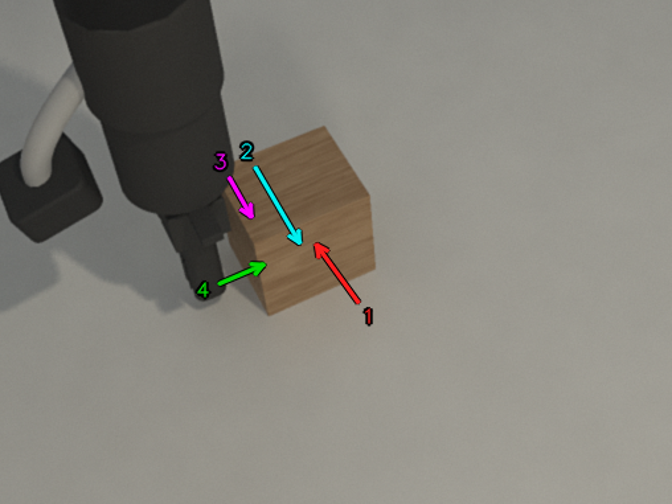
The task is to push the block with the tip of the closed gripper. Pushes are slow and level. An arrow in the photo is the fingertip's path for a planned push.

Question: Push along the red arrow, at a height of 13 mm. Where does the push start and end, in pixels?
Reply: From (357, 301) to (316, 245)

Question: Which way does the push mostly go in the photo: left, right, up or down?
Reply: up

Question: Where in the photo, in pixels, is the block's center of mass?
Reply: (296, 220)

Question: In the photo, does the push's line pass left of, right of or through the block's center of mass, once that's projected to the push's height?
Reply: Right of it

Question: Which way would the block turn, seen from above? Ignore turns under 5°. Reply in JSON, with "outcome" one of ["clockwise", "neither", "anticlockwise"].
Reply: {"outcome": "anticlockwise"}
